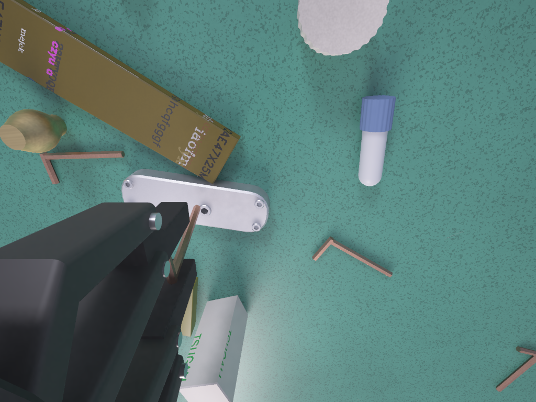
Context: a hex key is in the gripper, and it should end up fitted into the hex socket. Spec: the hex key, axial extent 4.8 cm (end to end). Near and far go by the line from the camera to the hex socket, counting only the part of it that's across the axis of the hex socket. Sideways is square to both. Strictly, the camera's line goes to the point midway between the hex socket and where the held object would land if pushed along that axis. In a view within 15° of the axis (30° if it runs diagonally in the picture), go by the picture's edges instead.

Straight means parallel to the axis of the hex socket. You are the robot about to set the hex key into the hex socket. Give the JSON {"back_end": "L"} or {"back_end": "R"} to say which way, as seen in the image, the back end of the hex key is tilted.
{"back_end": "R"}

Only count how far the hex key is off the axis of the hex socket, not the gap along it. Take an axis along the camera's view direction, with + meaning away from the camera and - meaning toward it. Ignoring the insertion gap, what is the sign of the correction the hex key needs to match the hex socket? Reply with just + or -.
+

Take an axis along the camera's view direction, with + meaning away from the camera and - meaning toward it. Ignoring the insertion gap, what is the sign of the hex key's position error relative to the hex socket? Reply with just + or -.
-

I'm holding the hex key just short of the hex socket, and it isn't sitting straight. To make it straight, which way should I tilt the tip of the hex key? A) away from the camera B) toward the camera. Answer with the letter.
A

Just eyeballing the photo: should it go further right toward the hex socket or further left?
It should go further right.

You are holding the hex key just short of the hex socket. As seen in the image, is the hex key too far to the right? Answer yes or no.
No
